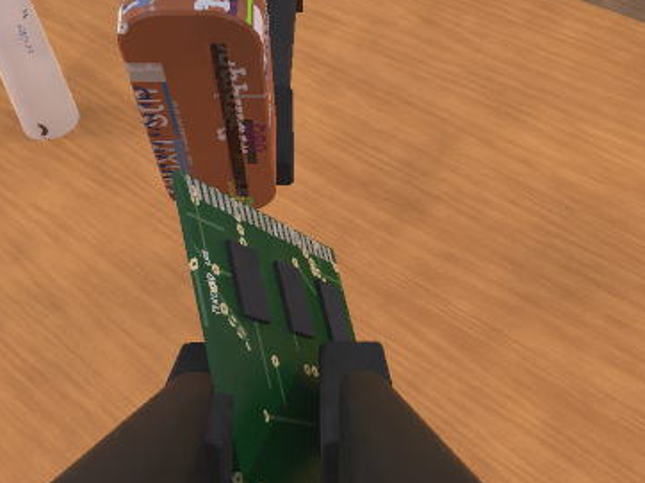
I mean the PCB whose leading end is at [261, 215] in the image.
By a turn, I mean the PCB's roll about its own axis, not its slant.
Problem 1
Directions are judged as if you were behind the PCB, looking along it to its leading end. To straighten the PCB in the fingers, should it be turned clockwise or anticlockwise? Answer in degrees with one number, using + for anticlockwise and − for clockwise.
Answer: -31
